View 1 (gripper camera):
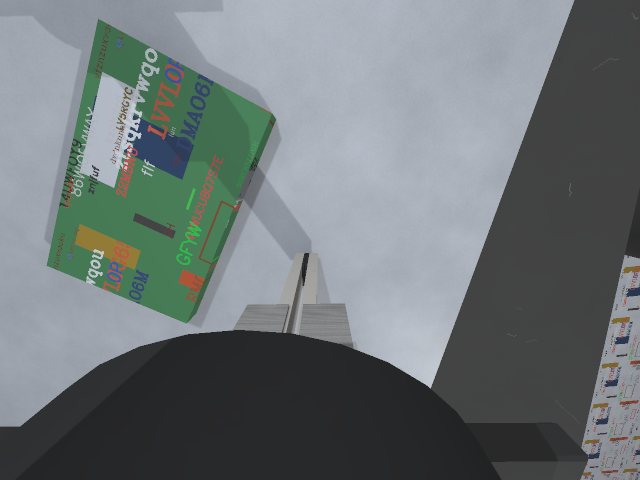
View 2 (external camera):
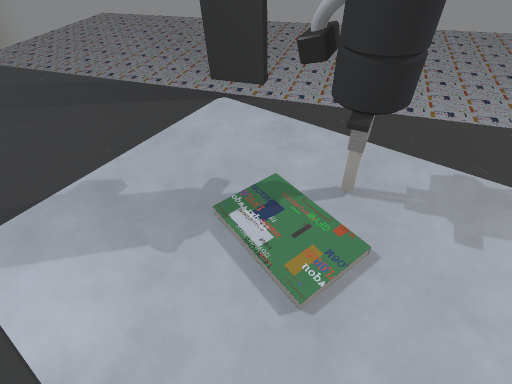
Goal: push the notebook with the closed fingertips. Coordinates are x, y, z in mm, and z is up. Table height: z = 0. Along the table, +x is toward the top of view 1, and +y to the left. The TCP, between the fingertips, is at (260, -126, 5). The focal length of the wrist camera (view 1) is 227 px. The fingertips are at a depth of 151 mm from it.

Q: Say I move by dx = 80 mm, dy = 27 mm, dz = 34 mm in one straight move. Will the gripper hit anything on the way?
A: No.

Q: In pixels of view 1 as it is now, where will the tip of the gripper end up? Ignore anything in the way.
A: (238, 114)
